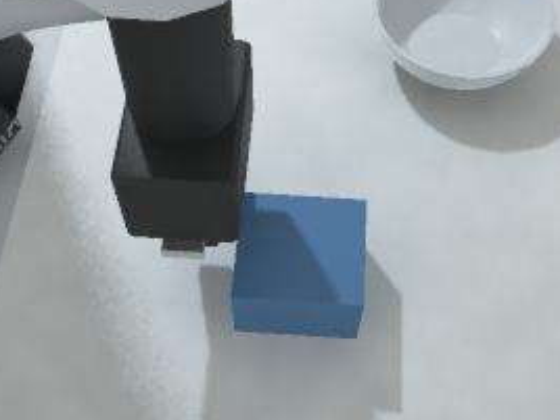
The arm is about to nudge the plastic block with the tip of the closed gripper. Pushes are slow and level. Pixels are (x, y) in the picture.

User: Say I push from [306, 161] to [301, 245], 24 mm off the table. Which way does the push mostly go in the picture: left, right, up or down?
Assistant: down

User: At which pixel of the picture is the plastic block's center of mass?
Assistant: [299, 266]

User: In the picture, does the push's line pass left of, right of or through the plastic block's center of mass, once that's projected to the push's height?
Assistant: Through it

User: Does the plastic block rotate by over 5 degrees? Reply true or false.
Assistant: false
